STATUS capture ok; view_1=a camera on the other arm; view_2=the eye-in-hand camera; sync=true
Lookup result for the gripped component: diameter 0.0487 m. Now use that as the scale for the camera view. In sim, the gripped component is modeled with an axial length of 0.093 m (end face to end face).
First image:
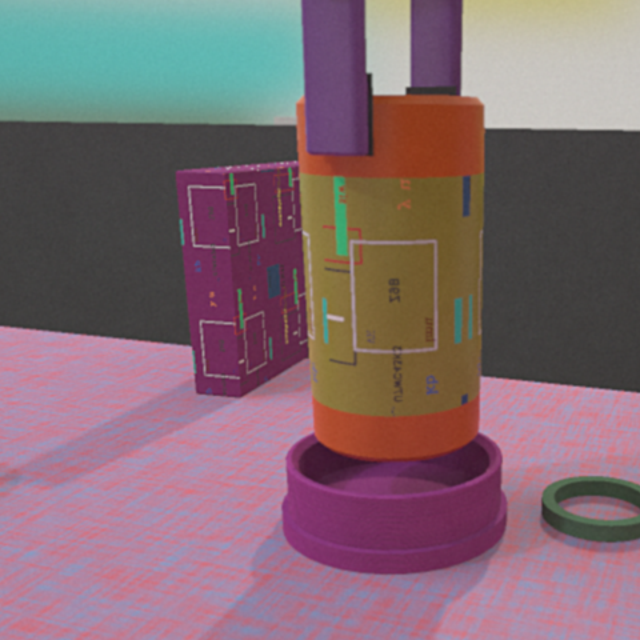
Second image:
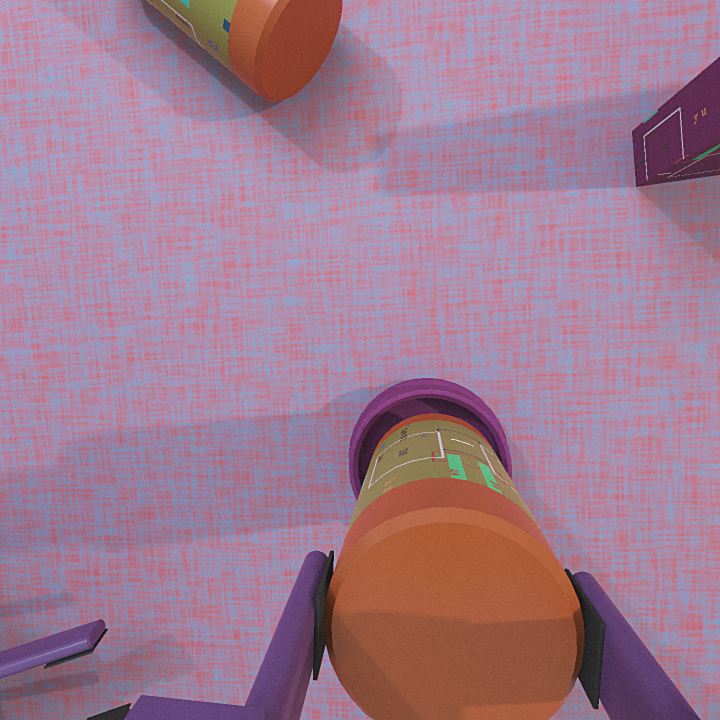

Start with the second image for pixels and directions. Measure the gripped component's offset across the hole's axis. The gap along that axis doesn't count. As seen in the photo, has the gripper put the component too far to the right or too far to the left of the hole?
It has put it too far to the right.
